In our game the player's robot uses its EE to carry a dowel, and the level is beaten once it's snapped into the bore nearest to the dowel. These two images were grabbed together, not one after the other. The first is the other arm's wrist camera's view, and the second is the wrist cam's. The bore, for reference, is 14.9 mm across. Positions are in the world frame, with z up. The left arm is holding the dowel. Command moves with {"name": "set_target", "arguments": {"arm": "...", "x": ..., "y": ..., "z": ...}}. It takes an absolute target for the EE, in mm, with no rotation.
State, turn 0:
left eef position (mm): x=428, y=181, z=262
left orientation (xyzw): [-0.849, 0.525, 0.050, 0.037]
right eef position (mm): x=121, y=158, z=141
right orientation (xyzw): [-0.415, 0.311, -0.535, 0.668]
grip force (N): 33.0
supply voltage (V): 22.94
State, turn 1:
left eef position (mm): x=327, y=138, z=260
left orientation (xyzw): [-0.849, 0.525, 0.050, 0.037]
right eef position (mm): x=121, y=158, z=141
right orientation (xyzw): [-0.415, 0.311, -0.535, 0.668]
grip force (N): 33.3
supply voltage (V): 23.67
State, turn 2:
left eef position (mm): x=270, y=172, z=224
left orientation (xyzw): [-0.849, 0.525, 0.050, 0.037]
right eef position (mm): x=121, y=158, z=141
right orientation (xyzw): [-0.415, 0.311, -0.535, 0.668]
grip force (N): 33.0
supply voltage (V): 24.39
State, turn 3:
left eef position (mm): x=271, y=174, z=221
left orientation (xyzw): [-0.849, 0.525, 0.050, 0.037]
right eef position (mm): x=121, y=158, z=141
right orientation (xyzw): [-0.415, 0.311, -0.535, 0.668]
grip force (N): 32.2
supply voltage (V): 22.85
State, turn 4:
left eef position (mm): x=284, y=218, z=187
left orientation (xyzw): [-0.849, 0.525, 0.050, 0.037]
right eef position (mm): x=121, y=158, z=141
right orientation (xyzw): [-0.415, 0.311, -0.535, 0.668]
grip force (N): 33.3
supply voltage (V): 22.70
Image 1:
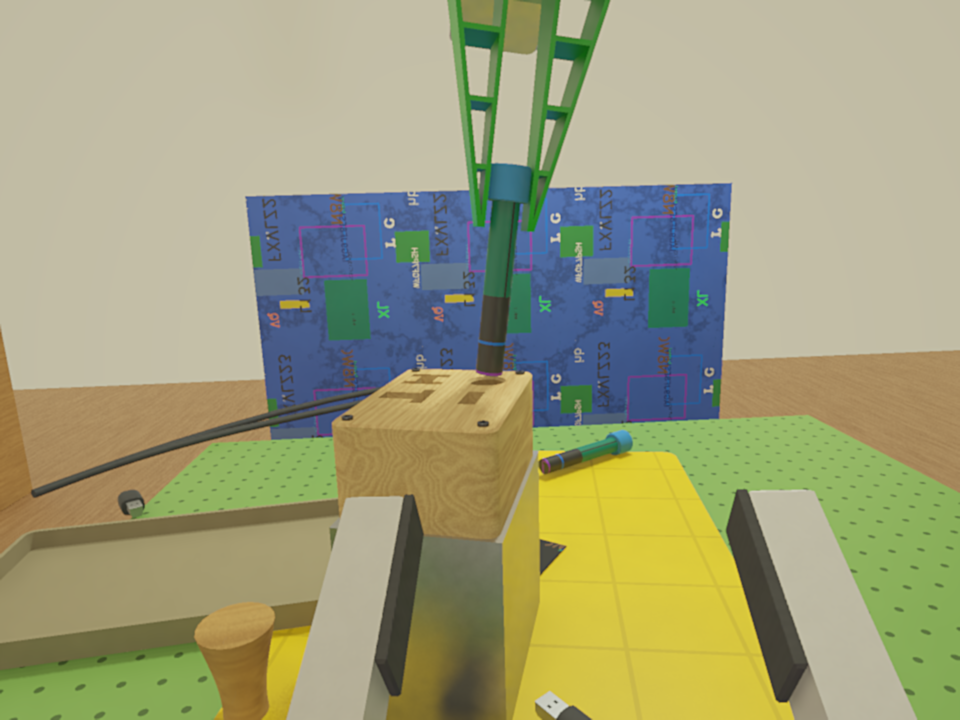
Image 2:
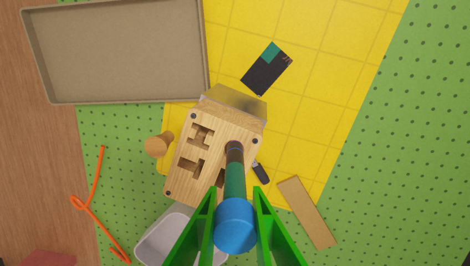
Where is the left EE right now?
x=284, y=218, z=187

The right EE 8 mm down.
{"name": "set_target", "arguments": {"arm": "right", "x": 121, "y": 158, "z": 133}}
